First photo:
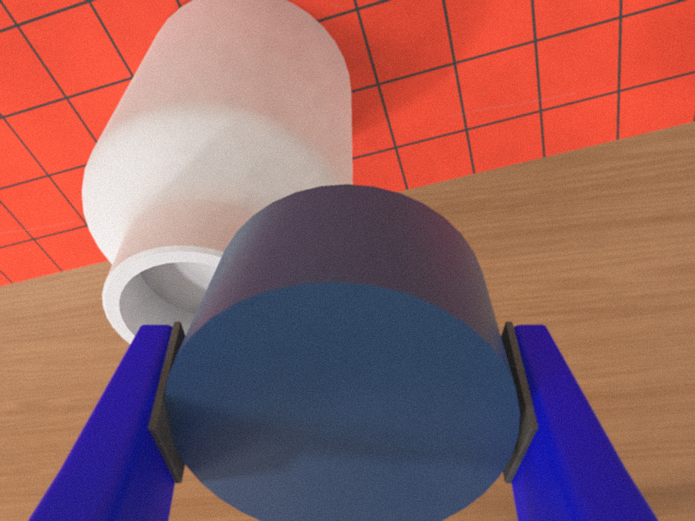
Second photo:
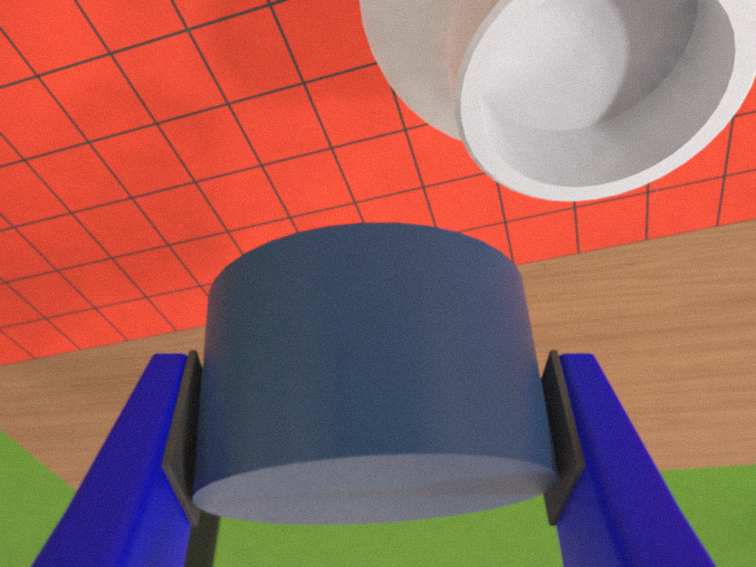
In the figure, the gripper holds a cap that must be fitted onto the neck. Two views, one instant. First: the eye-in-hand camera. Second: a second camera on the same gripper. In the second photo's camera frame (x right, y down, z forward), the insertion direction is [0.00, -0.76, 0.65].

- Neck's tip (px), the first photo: (198, 317)
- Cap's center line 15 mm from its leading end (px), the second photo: (371, 396)
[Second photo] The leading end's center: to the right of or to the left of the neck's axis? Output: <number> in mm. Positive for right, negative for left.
-41.3
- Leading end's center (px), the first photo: (349, 308)
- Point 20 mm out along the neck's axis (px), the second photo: (638, 179)
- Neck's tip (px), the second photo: (603, 93)
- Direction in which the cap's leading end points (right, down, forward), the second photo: [-0.05, -0.88, 0.46]
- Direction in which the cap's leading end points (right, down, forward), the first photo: [0.05, -0.52, 0.85]
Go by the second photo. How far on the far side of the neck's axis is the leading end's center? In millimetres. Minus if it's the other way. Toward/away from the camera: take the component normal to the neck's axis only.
16.6
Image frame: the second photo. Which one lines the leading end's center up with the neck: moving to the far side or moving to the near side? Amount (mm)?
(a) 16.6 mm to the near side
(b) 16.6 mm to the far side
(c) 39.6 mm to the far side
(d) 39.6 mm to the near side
a
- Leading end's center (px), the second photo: (366, 307)
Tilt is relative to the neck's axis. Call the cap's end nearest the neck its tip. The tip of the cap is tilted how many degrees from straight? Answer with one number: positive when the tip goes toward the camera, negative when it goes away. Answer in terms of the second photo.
+13°
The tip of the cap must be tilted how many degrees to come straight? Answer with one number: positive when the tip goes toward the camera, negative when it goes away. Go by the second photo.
-13°
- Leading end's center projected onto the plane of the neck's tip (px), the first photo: (348, 235)
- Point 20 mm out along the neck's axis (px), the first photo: (181, 387)
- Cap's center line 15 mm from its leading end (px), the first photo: (344, 361)
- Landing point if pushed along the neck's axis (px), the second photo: (367, 219)
